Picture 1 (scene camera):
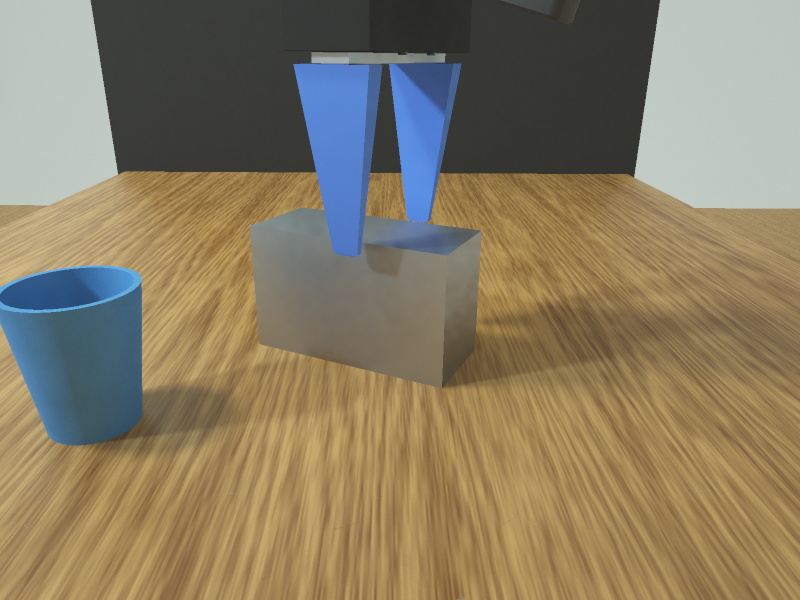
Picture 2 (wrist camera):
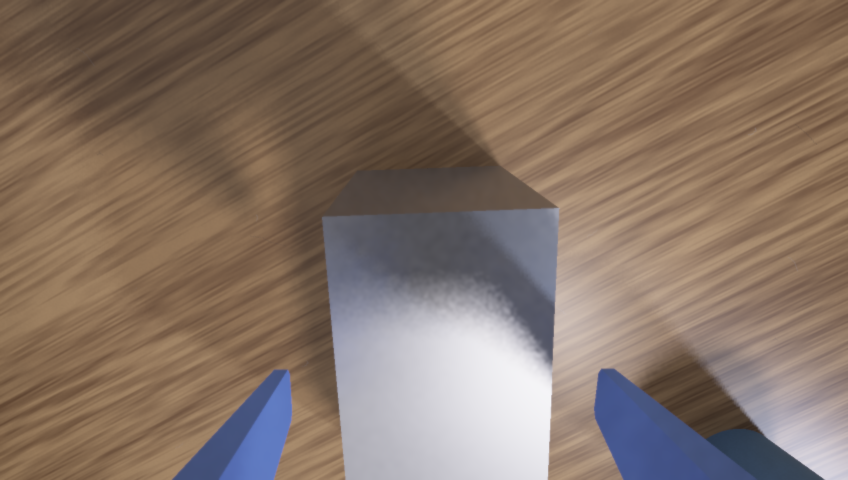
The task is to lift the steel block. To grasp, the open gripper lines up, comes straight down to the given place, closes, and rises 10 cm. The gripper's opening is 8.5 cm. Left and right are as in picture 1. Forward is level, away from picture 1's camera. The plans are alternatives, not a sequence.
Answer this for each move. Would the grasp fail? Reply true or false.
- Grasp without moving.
true
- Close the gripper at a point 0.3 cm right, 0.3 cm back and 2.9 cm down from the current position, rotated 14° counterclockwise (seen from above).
true
